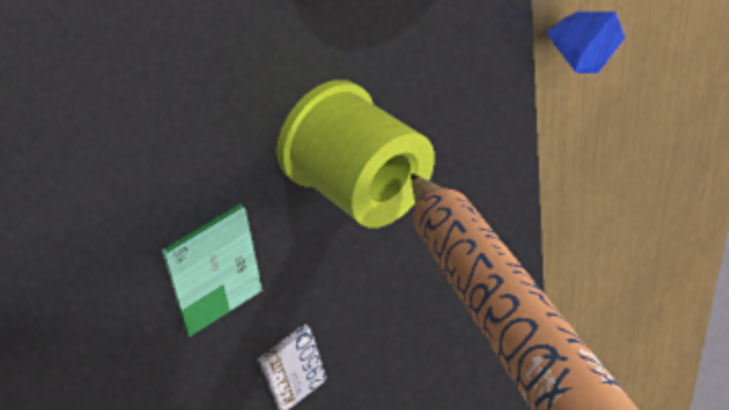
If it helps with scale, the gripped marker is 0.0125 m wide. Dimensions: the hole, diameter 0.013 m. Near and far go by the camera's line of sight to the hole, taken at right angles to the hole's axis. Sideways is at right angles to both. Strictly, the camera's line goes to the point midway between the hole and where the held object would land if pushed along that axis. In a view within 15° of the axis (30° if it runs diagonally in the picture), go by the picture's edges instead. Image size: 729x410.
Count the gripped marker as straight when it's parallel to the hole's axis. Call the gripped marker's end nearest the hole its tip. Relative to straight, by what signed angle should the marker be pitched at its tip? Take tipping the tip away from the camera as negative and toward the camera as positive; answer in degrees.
+30°
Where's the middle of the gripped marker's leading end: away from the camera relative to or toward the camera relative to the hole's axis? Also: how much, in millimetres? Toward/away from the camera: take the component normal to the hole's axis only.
Away, 2.2 mm
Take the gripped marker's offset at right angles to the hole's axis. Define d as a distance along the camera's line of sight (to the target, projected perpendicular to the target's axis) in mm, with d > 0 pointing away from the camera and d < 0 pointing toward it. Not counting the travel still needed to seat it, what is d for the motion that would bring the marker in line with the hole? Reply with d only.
-2.2
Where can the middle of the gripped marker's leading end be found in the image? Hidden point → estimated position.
(413,175)
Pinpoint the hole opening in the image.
(393,181)
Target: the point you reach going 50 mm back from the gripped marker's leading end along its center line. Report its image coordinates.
(489,280)
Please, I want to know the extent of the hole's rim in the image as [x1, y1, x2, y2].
[372, 157, 414, 205]
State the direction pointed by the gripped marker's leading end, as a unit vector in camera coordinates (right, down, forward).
[0.00, -0.32, 0.95]
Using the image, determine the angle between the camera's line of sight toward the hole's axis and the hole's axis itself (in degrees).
56 deg
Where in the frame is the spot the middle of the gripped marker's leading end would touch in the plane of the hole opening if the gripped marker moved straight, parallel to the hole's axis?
(407,171)
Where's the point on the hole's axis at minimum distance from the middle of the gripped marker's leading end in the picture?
(399,185)
